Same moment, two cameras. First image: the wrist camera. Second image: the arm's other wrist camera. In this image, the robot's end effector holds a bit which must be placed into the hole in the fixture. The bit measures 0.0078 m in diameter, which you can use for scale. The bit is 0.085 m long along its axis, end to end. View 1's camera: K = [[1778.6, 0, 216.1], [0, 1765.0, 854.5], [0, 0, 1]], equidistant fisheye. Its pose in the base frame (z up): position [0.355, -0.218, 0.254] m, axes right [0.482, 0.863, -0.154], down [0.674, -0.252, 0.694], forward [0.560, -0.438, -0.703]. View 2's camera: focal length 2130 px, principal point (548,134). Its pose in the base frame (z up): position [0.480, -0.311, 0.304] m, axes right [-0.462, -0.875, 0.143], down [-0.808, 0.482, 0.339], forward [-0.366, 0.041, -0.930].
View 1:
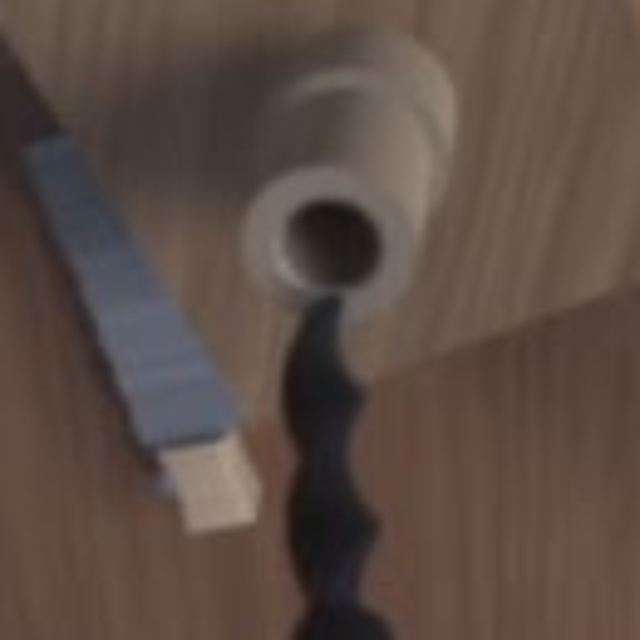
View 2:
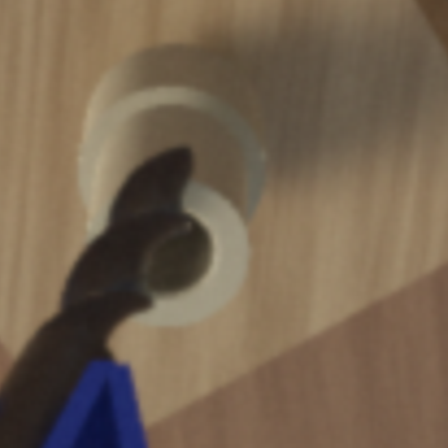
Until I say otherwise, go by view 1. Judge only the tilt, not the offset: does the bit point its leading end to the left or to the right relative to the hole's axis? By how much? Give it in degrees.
9 deg left

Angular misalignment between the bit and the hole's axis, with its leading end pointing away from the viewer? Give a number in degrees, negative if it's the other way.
-1

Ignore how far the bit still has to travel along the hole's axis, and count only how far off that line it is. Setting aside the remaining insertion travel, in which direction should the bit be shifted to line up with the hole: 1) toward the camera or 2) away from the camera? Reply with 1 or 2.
1

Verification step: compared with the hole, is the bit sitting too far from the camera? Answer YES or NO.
YES
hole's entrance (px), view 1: (329,246)
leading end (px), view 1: (319,323)
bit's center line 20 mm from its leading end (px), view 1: (327,439)
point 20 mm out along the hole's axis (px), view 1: (304,344)
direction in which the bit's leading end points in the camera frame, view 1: [0.01, -0.73, 0.68]
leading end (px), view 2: (171,179)
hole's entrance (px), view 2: (167,253)
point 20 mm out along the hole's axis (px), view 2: (162,338)
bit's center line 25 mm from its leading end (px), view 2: (122,269)
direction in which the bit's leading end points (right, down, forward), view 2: [0.00, -0.30, 0.96]
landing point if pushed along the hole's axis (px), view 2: (171,177)
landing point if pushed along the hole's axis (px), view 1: (319,322)
